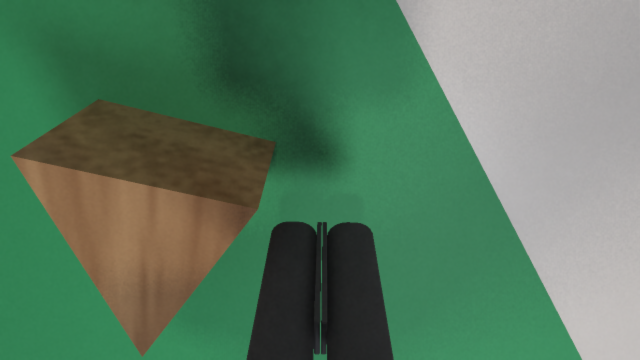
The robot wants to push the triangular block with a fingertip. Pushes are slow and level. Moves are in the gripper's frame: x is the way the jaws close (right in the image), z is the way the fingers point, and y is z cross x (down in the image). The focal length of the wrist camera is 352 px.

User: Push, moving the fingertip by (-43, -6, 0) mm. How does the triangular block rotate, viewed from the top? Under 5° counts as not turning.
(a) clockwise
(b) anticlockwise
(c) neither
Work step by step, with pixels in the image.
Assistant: The push goes from (321, 236) to (144, 214).
In the image, it goes mostly left.
The center of mass is at (166, 215). Projected to the push's height, it's at (159, 226).
The push's line passes above the center of mass.
Pushing left, above the center of mass, turns it counterclockwise.
Answer: b

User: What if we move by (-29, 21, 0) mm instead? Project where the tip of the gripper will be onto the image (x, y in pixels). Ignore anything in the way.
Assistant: (219, 291)

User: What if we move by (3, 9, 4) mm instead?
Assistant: (331, 252)
